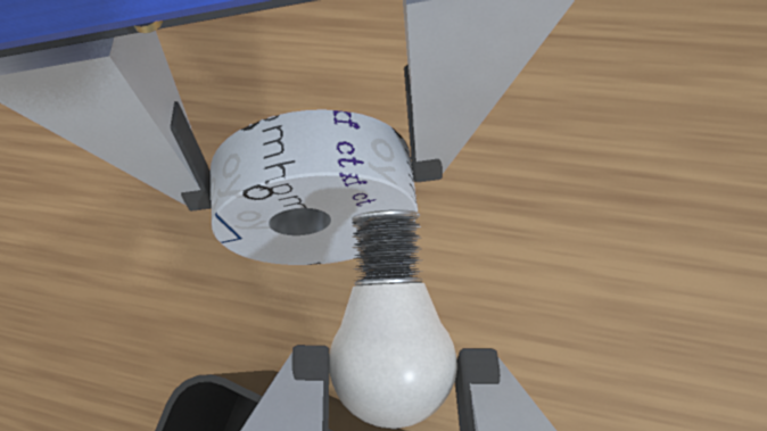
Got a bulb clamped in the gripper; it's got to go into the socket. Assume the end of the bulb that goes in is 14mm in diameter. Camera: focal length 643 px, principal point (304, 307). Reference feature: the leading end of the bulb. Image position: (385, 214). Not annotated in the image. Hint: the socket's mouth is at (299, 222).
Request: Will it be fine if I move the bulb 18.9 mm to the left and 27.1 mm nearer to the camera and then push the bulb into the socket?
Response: Not yet. That move goes the wrong way. Tilt the bulb's tail end 3 degrees to the right and 19 degrees nearer to the camera, pivoting on its leading end. Move the bulb 18.9 mm to the left and 27.1 mm further from the camera. Then push it straight in.
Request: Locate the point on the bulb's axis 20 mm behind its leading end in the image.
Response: (389, 315)
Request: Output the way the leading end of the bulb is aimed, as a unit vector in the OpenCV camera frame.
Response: [-0.04, -1.00, -0.01]
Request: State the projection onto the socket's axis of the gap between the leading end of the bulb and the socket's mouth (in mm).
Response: 13.3 mm
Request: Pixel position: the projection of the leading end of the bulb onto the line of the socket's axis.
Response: (303, 272)
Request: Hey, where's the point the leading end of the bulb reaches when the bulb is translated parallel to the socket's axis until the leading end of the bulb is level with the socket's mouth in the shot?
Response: (378, 156)
